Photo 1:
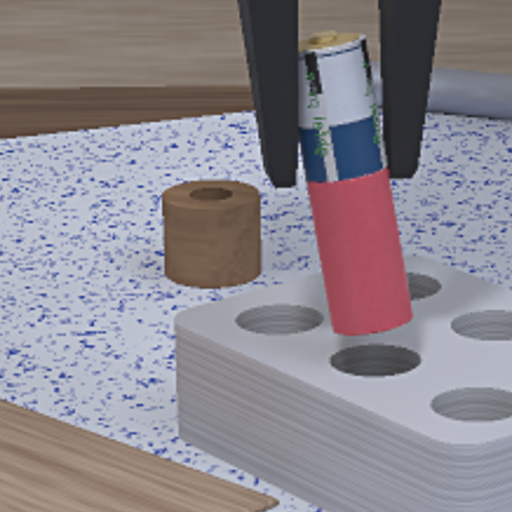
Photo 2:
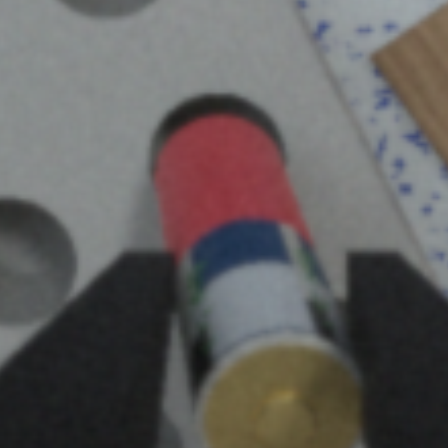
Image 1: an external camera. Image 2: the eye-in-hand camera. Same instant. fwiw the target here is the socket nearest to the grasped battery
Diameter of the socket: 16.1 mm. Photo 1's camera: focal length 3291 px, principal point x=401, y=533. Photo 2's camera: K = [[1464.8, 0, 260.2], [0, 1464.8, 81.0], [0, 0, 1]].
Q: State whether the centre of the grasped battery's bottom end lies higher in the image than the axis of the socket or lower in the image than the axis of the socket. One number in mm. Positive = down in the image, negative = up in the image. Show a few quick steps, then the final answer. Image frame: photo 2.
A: Tip at x=218, y=174, socket at x=217, y=160
Gap along the axis ≈ 6.6 mm
Pushed straight in, it lands at x=220, y=160
Its miss has a component of 0.4 px up in the image
Scale that way ≈ 8.35 px/mm
Offset = 0.4 / 8.35 = 0.0 mm
So: 0.0
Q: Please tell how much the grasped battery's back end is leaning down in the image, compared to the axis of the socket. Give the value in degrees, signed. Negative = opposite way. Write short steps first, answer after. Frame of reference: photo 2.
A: Tip at x=218, y=174
50 mm back along its center line: x=283, y=416
If it were straight, that would be at x=200, y=339
The difference has a component of 82.1 px down in the image
At about 11.9 px/mm, that's 82.1 / 11.9 = 6.9 mm
Its back end leans asin(6.9 / 50) = 8° that way, so its tip points up in the image
So: 8
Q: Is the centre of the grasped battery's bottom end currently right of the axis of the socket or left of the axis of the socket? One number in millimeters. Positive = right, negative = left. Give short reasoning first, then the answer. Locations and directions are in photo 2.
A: Tip at x=218, y=174, socket at x=217, y=160
Gap along the axis ≈ 6.6 mm
Pushed straight in, it lands at x=220, y=160
Its miss has a component of 3.0 px right
Scale that way ≈ 8.6 px/mm
Offset = 3.0 / 8.6 = 0.3 mm
So: 0.3
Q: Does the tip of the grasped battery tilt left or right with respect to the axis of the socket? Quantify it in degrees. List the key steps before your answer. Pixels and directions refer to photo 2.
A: Tip at x=218, y=174
50 mm back along its center line: x=283, y=416
If it were straight, that would be at x=200, y=339
The difference has a component of 82.8 px right
At about 12.64 px/mm, that's 82.8 / 12.64 = 6.6 mm
Its back end leans asin(6.6 / 50) = 8° that way, so its tip points left
So: 8° left
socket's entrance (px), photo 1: x=375, y=360
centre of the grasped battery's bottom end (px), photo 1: x=373, y=324
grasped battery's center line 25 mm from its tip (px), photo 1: x=348, y=185
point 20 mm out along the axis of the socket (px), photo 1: x=374, y=251
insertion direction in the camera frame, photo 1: [0.01, 0.92, 0.40]
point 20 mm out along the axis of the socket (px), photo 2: x=211, y=208
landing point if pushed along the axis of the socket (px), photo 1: x=373, y=360
